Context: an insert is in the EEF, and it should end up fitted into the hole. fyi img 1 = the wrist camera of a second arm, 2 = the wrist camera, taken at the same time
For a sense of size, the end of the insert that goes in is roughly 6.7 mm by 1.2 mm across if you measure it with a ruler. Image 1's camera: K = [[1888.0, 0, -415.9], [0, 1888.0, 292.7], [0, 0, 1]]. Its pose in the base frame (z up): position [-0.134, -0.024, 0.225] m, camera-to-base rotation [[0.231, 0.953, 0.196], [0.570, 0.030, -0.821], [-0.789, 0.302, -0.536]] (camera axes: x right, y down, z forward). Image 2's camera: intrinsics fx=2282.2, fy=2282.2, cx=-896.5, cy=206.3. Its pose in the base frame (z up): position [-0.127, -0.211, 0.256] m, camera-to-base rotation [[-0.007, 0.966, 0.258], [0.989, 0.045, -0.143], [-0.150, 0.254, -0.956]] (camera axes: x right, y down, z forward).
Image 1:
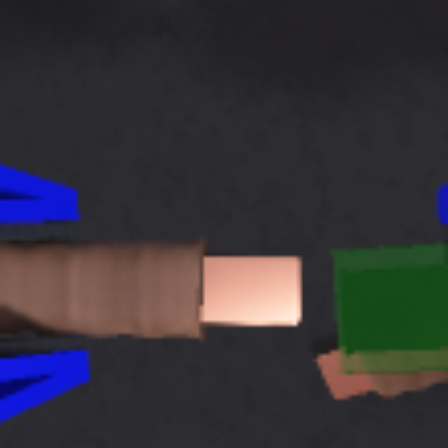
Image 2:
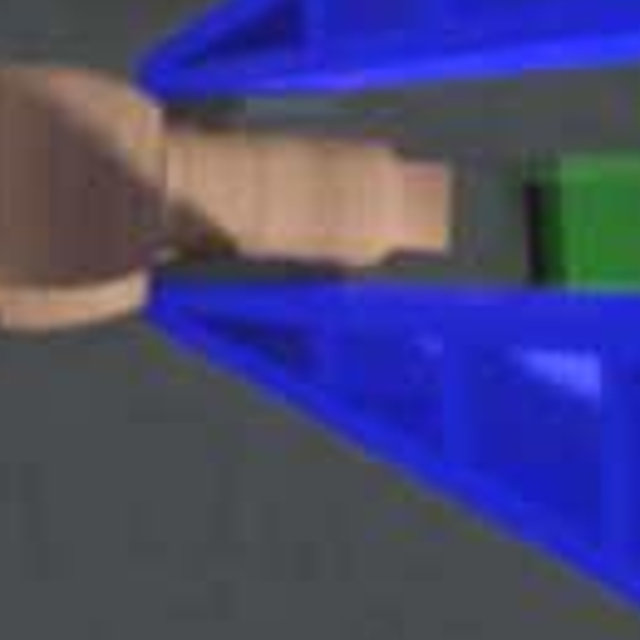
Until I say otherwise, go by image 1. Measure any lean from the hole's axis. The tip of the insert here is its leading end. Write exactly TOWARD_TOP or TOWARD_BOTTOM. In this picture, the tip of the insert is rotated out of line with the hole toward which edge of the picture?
TOWARD_BOTTOM
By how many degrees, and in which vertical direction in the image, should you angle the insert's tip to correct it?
4.4° up
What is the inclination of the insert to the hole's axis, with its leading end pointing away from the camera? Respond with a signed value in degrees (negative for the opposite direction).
13.0
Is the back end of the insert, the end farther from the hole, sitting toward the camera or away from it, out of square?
Toward the camera
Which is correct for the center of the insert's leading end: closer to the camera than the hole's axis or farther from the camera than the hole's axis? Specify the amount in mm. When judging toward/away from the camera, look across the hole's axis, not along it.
Farther, 2.9 mm
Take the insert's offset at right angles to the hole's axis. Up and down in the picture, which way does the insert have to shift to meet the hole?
Down
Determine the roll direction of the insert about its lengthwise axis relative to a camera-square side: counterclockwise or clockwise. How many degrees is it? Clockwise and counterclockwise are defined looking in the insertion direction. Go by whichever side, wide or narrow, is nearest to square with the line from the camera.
Can't tell exactly from this view: somewhere between 14.0° clockwise and 14.0° counterclockwise. I'd look again from closer, or from another side.
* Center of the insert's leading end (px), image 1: (299, 290)
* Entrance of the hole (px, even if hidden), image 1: (346, 311)
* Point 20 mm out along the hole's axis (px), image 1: (140, 322)
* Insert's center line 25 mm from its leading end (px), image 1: (39, 287)
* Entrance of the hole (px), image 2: (532, 233)
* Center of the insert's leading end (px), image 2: (442, 207)
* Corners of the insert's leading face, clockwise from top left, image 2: (436, 163), (450, 163), (448, 250), (434, 250)
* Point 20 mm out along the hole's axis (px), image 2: (292, 242)
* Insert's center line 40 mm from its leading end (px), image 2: (34, 178)
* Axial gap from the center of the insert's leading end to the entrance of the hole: 5.1 mm
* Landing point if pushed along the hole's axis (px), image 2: (502, 204)
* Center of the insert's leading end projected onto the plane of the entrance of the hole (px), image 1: (354, 287)
